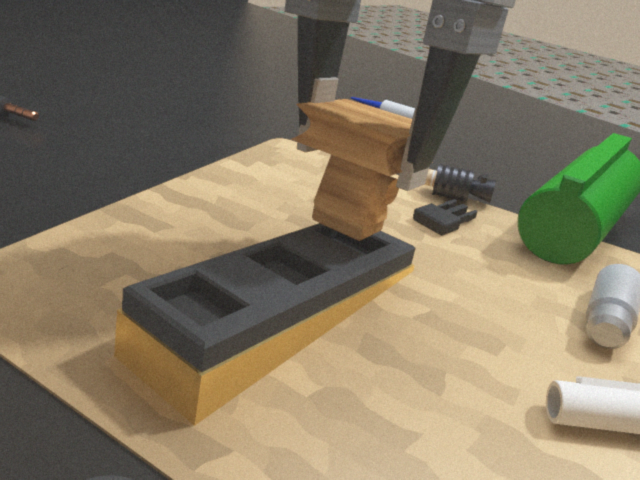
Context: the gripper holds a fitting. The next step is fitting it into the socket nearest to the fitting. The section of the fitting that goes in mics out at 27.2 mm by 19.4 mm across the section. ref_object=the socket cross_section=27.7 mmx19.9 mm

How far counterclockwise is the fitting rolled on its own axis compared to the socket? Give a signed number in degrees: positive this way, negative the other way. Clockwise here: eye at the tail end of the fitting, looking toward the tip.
3.1
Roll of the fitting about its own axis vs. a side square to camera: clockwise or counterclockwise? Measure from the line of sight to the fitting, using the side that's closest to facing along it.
clockwise
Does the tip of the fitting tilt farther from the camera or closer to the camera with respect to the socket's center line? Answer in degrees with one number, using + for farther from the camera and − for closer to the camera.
0.0
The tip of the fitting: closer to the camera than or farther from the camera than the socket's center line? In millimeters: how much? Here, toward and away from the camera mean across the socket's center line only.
1.2 mm farther
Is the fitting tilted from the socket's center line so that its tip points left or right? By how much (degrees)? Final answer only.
0.0 degrees
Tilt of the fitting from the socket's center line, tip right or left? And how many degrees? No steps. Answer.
0.0 degrees
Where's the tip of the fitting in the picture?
x=346, y=225
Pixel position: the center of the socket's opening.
x=352, y=236
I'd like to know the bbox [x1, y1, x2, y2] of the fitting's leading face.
[313, 211, 380, 240]
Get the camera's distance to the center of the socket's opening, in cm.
26.3 cm
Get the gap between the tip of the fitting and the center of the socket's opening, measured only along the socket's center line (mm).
4.4
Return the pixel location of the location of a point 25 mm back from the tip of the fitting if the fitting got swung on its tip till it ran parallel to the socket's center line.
x=357, y=174
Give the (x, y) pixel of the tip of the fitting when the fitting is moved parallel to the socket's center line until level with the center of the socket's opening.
x=344, y=234
